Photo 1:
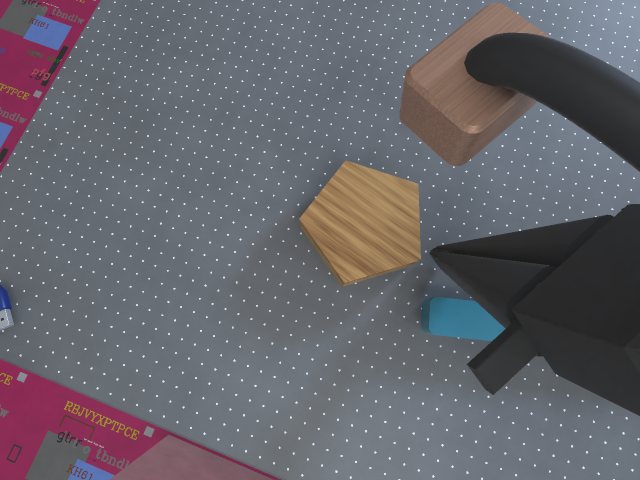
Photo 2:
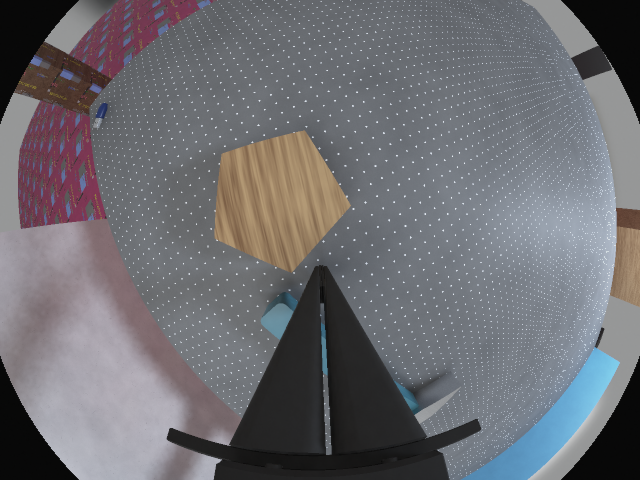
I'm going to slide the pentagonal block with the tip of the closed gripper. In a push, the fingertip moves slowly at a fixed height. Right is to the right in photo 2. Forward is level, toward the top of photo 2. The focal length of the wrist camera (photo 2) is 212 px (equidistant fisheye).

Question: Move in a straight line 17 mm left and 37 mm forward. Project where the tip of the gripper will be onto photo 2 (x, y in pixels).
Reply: [296, 221]

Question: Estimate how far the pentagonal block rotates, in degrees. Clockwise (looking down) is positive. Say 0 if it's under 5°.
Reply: 0

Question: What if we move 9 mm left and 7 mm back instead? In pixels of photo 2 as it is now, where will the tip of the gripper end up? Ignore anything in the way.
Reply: [308, 282]
